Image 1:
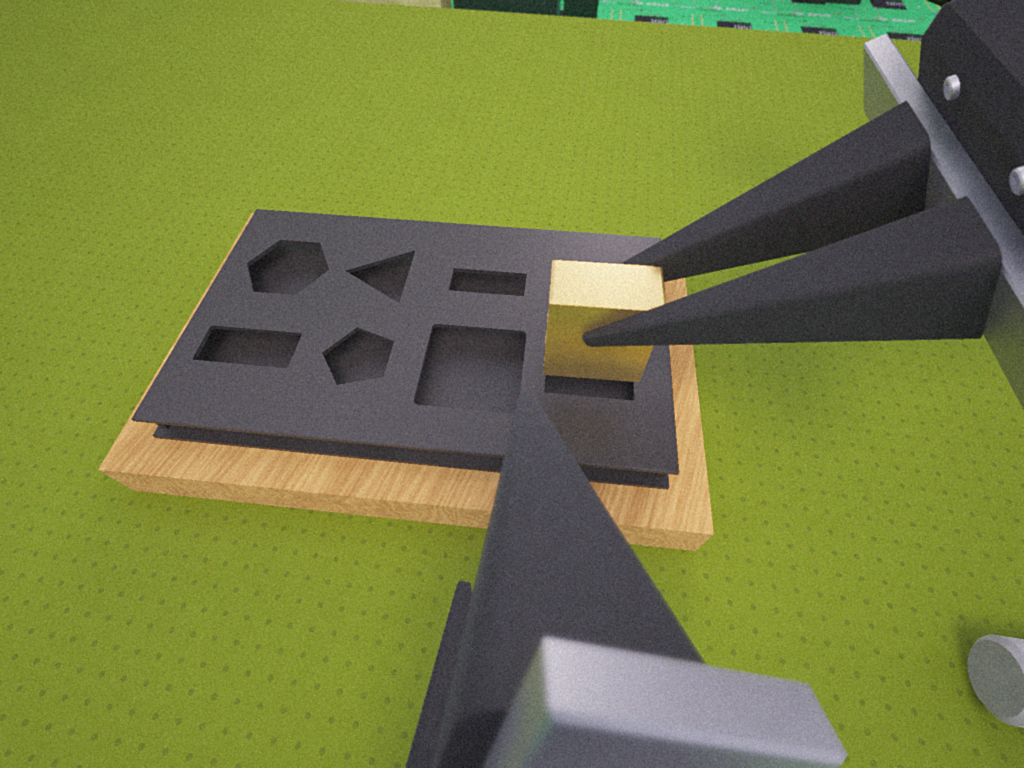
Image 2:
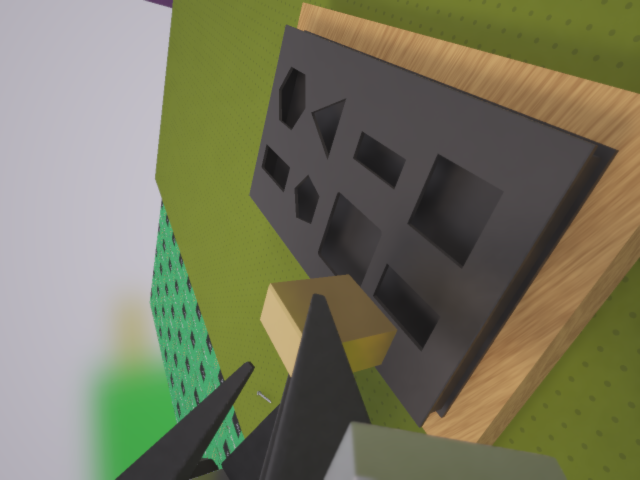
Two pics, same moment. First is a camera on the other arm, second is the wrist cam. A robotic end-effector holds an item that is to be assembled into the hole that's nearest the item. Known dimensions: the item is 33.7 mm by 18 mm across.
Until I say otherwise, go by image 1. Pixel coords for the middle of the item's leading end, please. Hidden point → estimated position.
(590, 359)

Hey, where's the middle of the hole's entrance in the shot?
(589, 376)

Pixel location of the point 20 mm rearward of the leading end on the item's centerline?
(598, 323)

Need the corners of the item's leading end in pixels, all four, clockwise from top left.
(548, 338), (634, 344), (636, 381), (545, 374)

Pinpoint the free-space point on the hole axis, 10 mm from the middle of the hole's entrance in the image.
(592, 361)

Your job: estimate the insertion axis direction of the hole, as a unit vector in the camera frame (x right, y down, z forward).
[0.00, 0.55, 0.84]

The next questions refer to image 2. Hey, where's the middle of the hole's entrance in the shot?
(403, 305)

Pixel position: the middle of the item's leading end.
(366, 316)

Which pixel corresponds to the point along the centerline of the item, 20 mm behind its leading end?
(325, 324)

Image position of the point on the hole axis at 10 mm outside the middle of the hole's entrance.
(385, 308)

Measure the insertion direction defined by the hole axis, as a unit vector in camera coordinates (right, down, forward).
[0.83, -0.02, 0.56]

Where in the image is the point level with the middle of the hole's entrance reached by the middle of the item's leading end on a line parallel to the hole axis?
(397, 310)

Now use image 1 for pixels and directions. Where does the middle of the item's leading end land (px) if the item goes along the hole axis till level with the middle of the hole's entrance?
(585, 385)

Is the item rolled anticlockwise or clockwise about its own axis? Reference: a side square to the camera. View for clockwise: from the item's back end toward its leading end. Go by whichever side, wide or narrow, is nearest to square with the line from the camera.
anticlockwise

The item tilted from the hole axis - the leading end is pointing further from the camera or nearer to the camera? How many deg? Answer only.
0°

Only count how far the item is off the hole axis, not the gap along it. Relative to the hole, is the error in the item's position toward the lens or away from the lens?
Toward the lens

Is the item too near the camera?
Yes
